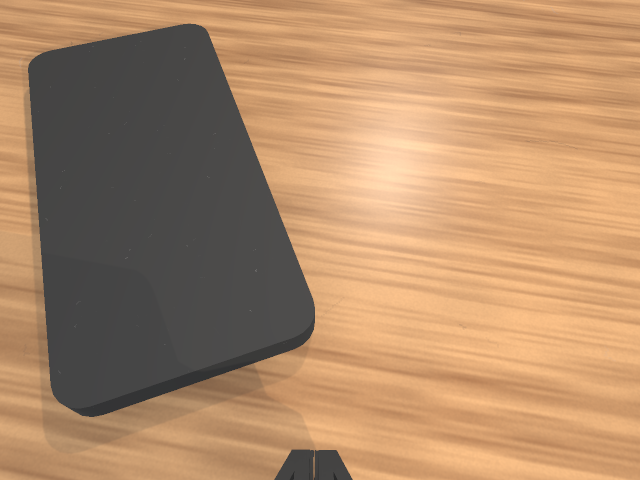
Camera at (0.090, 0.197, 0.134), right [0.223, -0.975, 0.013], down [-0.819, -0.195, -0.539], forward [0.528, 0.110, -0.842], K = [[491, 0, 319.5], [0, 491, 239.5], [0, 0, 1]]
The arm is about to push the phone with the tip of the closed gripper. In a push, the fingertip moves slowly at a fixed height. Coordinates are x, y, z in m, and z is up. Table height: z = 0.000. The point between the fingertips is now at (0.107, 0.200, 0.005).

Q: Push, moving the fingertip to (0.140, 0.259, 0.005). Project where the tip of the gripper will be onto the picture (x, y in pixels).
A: (143, 297)

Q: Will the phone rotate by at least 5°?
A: Yes.

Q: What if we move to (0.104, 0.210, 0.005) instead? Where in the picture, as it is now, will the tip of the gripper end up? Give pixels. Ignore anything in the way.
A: (272, 474)
